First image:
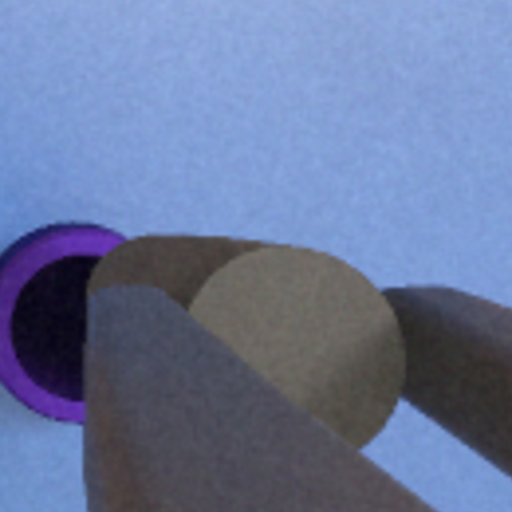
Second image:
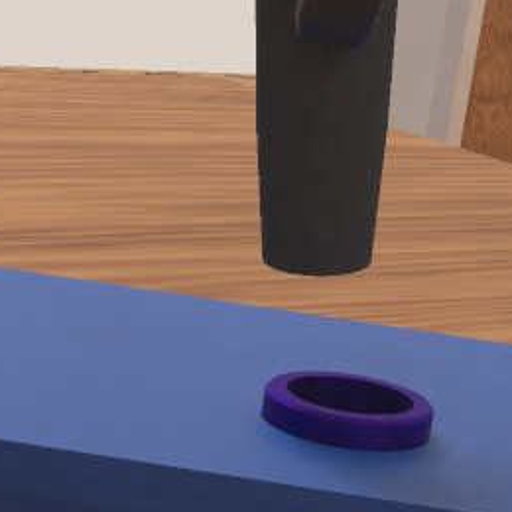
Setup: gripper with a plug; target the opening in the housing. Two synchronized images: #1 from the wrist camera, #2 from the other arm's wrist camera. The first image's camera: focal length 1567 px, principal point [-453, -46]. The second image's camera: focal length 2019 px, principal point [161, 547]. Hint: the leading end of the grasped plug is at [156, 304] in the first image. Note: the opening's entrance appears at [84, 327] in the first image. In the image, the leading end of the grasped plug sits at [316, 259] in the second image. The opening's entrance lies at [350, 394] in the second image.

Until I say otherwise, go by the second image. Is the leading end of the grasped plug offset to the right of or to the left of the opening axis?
left
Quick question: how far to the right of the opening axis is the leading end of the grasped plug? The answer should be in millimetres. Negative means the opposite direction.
-5.2
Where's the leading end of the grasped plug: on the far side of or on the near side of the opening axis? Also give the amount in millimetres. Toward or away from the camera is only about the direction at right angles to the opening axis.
0.0 mm
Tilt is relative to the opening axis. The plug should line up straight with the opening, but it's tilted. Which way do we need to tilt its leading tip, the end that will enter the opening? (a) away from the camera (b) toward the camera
b
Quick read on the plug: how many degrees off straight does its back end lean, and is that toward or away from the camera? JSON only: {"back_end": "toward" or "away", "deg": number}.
{"back_end": "toward", "deg": 6}
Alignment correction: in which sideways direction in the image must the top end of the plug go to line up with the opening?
Right
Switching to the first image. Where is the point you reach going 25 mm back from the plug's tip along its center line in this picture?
[289, 354]
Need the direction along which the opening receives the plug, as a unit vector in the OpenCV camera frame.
[0.00, -0.02, 1.00]
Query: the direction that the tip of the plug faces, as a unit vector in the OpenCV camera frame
[0.07, 0.10, 0.99]
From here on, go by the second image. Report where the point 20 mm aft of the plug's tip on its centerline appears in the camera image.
[324, 45]
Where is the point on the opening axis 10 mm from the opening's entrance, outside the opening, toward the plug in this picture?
[366, 293]
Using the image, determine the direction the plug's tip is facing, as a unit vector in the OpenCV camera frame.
[0.00, 0.90, 0.43]
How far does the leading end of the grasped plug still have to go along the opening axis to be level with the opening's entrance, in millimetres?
12.5 mm
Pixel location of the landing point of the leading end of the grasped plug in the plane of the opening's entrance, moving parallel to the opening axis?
[297, 386]
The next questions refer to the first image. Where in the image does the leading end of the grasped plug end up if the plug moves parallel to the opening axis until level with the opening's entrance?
[96, 266]
